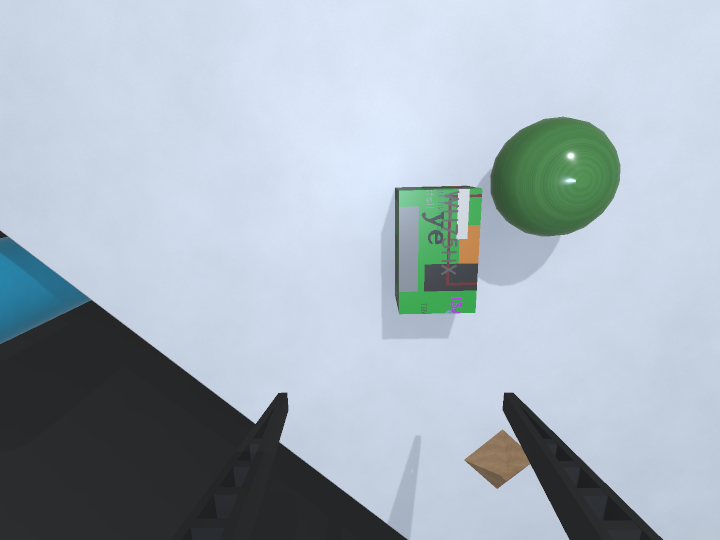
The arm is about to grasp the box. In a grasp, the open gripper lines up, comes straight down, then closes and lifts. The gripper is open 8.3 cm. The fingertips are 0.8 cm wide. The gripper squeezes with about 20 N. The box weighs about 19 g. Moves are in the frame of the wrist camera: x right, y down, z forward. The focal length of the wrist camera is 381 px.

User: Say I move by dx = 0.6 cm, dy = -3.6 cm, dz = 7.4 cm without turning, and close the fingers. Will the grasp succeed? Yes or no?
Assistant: No

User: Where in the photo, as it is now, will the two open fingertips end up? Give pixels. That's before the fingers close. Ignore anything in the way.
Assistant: (322, 296) and (465, 295)

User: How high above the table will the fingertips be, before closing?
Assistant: 0.7 cm

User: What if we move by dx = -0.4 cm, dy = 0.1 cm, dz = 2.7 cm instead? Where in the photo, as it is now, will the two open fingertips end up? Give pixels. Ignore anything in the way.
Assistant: (290, 384) and (472, 384)

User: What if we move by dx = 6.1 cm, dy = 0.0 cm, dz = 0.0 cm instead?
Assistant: (446, 401) and (663, 401)
